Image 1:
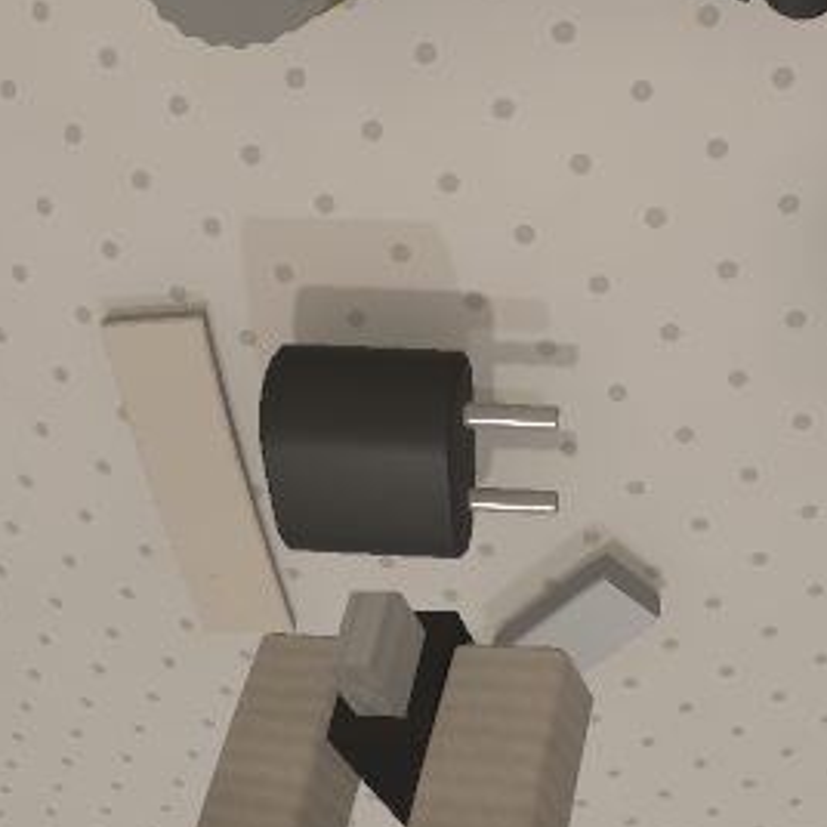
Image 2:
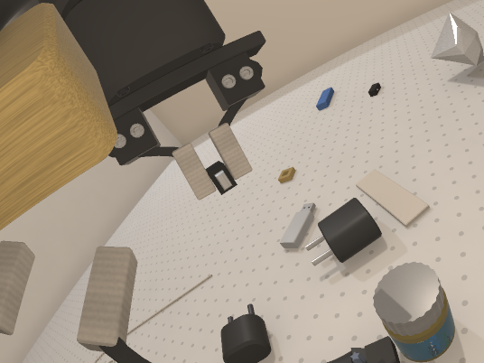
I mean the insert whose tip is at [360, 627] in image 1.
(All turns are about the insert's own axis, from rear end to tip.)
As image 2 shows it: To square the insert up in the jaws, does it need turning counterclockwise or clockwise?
Clockwise
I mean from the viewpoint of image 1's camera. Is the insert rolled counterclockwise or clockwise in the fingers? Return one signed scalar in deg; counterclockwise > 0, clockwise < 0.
5
